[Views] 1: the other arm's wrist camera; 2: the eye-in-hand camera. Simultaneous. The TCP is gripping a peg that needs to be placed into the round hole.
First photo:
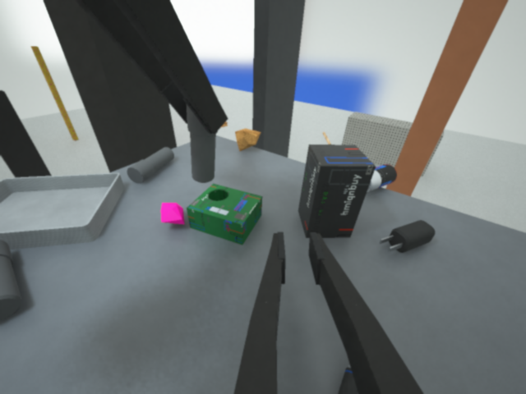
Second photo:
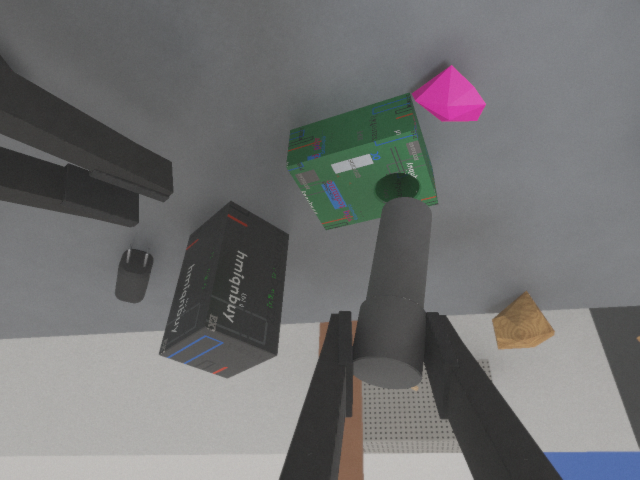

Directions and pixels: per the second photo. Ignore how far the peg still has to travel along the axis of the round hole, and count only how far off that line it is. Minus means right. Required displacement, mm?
4.0 mm
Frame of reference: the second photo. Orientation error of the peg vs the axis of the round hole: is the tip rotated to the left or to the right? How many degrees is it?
10° right
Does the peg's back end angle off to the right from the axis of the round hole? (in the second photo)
no
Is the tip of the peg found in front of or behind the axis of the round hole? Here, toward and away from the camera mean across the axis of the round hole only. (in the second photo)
in front
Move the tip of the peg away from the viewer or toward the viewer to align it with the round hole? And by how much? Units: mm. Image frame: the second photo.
17.1 mm away
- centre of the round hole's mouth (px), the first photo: (218, 194)
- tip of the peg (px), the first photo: (203, 177)
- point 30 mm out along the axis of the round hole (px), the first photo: (216, 173)
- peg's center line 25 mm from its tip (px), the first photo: (203, 158)
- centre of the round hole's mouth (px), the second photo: (397, 189)
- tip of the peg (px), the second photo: (407, 211)
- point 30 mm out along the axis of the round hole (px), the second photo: (400, 230)
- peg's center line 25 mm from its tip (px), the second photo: (401, 251)
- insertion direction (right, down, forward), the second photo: [0.04, -0.79, 0.62]
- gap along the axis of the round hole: 32.0 mm
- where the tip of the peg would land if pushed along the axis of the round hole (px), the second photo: (402, 167)
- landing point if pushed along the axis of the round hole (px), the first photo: (206, 199)
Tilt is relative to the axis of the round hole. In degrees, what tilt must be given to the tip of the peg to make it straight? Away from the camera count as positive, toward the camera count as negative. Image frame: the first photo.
-9°
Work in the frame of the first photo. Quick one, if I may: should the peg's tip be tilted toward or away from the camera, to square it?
Toward
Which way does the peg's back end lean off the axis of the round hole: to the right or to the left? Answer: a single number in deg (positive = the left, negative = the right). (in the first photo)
-6
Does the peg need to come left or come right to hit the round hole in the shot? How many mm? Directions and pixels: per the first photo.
Right, 15.1 mm
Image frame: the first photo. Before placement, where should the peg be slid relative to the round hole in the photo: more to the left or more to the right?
It should be slid more to the right.
